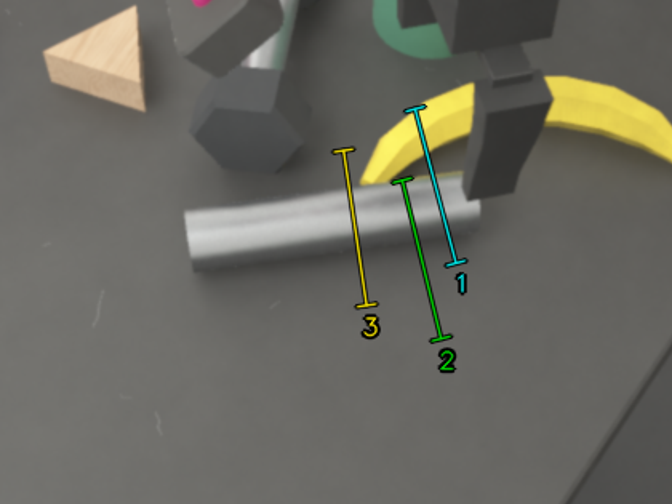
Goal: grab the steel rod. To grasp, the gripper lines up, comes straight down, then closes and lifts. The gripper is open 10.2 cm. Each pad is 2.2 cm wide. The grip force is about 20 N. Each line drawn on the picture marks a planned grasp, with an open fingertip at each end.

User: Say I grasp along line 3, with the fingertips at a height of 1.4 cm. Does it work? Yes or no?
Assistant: Yes
